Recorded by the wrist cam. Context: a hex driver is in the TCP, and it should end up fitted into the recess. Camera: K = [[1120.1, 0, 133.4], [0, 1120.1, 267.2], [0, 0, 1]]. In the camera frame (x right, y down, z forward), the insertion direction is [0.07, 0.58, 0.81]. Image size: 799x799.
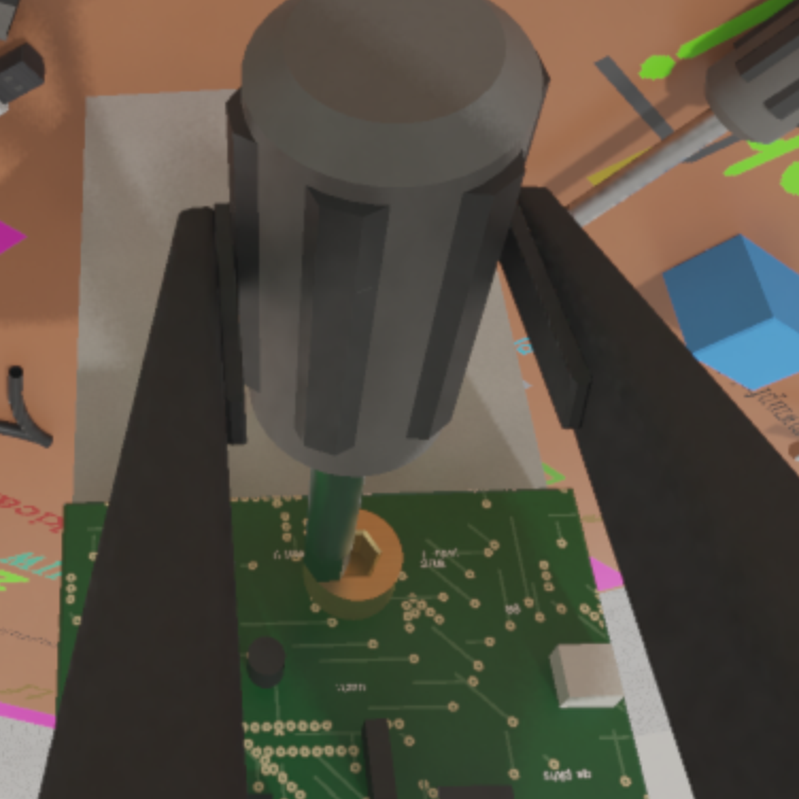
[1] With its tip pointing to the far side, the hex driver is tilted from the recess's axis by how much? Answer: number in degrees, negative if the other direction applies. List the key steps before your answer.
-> Tip at (326, 563)
50 mm back along its center line: (346, 406)
If it were straight, that would be at (355, 399)
The difference has a component of 8.7 px to the near side
At about 7.9 px/mm, that's 8.7 / 7.9 = 1.1 mm
Its rear end leans asin(1.1 / 50) = 1° that way, so its tip points to the far side
Answer: 1

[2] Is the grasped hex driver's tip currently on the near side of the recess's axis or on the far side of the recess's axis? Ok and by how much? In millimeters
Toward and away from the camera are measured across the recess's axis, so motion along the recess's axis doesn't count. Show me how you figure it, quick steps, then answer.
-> Tip at (326, 563), recess at (353, 553)
Gap along the axis ≈ 4.0 mm
Pushed straight in, it lands at (324, 572)
Its miss has a component of 26.5 px to the near side
Scale that way ≈ 6.31 px/mm
Offset = 26.5 / 6.31 = 4.2 mm
Answer: near side, 4.2 mm

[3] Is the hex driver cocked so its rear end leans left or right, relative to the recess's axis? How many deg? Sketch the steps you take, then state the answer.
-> Tip at (326, 563)
50 mm back along its center line: (346, 406)
If it were straight, that would be at (355, 399)
The difference has a component of 8.0 px left
At about 9.22 px/mm, that's 8.0 / 9.22 = 0.9 mm
Its rear end leans asin(0.9 / 50) = 1° that way, so its tip points right
Answer: left, 1 deg

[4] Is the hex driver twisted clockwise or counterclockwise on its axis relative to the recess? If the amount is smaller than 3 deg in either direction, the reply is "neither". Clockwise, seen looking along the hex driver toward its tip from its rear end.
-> neither
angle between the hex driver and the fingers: 73 deg
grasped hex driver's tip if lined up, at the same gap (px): (356, 543)
